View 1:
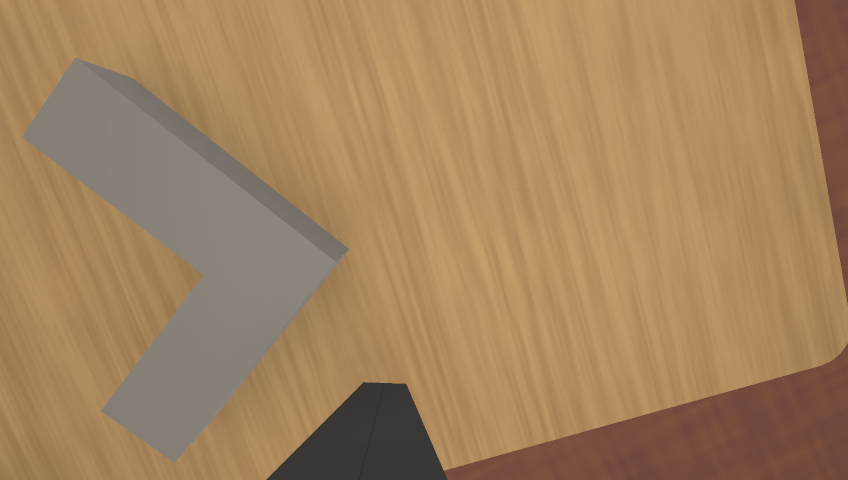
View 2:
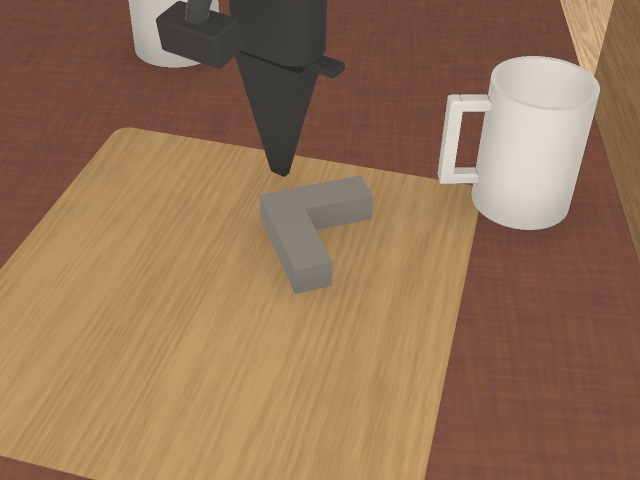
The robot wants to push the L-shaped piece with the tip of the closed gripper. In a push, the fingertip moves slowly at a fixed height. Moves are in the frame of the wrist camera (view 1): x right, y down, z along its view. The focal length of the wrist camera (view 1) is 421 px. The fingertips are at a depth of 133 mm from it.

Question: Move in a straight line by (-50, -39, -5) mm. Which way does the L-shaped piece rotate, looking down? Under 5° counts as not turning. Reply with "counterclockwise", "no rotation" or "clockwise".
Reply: no rotation

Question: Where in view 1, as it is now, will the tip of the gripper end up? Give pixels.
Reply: (218, 267)

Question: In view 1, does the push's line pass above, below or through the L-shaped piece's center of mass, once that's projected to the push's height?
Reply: Through it

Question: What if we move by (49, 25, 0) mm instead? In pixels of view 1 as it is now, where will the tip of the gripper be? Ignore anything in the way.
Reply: (540, 467)

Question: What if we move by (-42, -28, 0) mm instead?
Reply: (251, 300)
